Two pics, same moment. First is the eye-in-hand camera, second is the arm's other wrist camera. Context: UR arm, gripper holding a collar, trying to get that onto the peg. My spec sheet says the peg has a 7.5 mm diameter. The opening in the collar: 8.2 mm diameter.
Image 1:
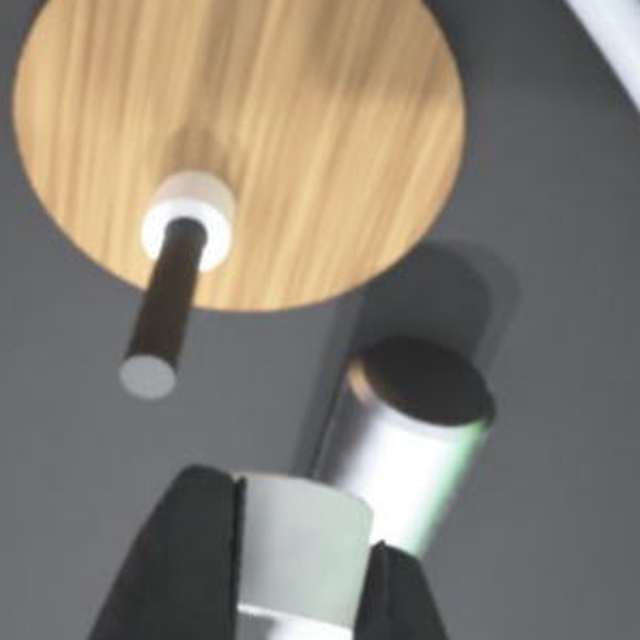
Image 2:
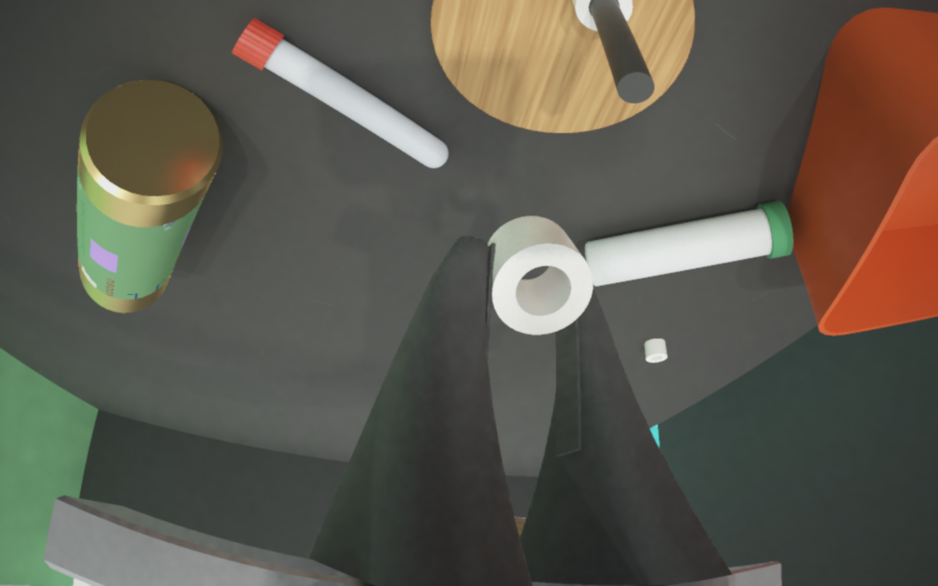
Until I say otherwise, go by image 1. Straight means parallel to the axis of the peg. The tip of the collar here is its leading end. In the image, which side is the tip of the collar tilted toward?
Right
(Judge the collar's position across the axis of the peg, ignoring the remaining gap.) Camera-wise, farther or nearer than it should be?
Nearer
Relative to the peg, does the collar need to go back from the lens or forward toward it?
Back from the lens, 16 mm.
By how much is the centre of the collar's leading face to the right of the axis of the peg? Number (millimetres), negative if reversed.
19
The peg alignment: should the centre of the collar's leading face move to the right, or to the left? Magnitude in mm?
Left, 19 mm
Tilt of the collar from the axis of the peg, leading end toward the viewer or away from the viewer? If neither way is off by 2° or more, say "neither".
Toward
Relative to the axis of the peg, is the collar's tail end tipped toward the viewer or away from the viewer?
Away
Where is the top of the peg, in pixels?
(147, 377)
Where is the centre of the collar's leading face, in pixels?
(301, 494)
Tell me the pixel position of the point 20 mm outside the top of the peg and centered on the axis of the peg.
(119, 486)
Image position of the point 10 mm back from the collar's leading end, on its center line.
(278, 598)
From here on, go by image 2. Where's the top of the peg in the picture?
(636, 88)
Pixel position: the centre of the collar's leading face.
(528, 257)
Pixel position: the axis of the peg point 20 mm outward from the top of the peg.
(659, 158)
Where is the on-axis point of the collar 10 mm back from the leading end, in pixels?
(541, 286)
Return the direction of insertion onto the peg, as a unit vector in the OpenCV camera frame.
[0.04, -0.86, 0.51]
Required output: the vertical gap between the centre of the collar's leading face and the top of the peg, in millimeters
31 mm
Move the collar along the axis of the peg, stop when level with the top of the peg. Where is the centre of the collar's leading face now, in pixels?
(524, 134)
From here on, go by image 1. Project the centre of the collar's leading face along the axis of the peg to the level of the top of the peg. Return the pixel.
(309, 304)
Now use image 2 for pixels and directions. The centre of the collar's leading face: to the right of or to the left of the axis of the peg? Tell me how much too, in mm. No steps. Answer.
Left, 24 mm
